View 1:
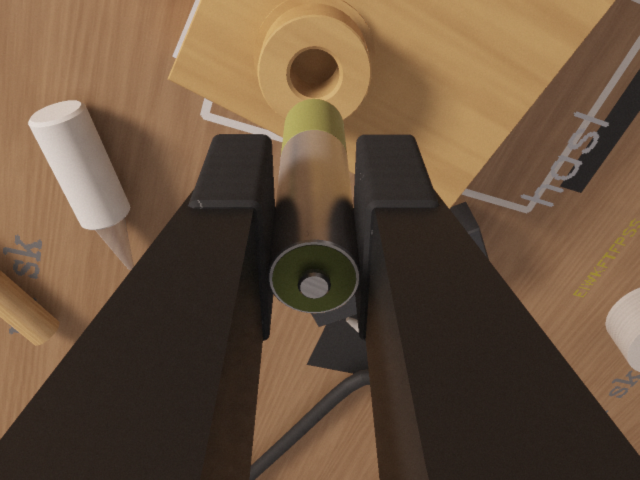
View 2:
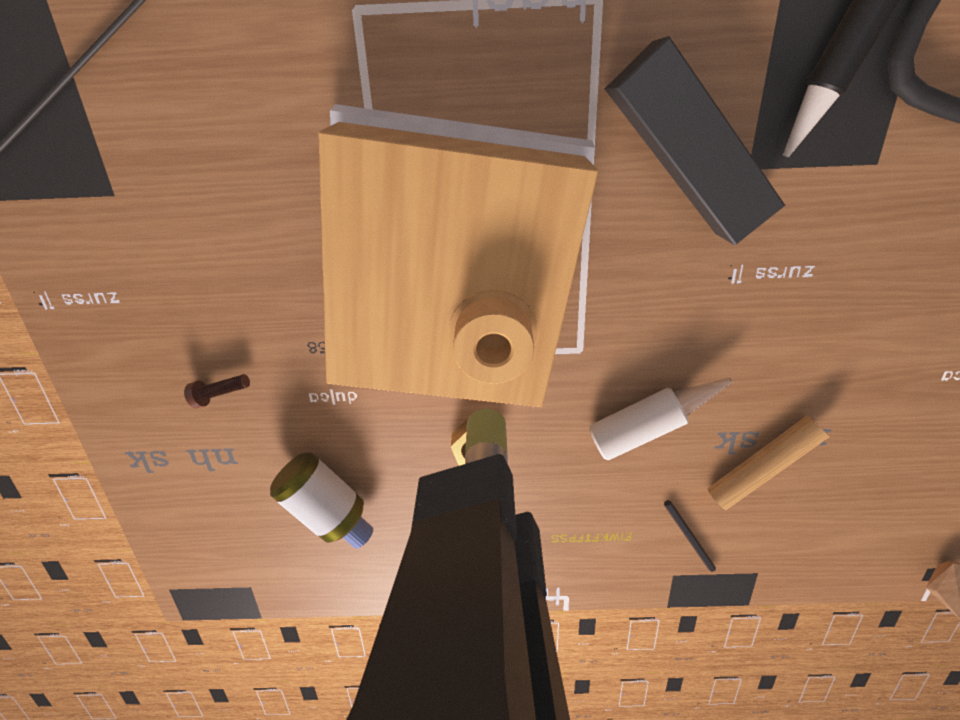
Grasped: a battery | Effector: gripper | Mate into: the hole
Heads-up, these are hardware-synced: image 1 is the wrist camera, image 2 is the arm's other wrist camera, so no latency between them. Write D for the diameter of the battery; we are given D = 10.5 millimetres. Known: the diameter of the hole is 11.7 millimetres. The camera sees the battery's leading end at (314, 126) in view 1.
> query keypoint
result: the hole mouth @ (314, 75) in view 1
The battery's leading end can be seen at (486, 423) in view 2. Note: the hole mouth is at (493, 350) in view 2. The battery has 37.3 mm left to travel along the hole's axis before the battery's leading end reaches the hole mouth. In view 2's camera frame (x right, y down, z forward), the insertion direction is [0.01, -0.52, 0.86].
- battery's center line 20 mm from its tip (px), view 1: (314, 179)
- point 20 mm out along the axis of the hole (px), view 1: (314, 106)
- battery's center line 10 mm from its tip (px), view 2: (486, 448)
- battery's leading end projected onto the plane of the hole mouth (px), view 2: (486, 353)
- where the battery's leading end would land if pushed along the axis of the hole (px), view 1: (314, 63)
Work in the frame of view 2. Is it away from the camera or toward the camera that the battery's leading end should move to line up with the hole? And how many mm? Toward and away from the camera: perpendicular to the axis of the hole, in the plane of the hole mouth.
toward, 1 mm
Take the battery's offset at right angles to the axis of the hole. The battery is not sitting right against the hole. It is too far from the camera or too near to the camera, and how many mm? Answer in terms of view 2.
Too far from the camera, by 1 mm.
